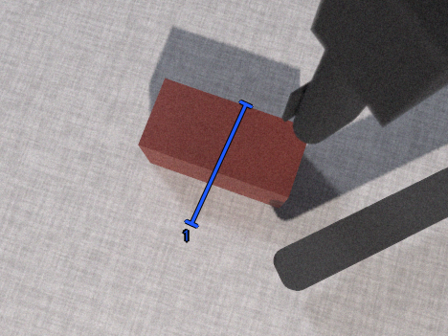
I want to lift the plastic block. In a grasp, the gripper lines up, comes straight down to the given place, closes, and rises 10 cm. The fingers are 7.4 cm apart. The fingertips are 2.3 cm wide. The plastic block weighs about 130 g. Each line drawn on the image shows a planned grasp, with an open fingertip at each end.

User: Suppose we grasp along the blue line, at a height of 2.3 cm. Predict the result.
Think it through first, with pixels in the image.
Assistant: Open fingertips: (191, 223) and (245, 104)
Way in: clear.
The fingers overlap it by 2.2 cm from their tips.
Width at the pads: 3.8 cm
Once gripped, the pads press on it head-on.
Weight: about 130 g
Center of mass: (225, 146), 0.1 cm horizontally from the middle of where it's gripped
The pads can hold that.
Answer: It's held firmly, and lifts cleanly.
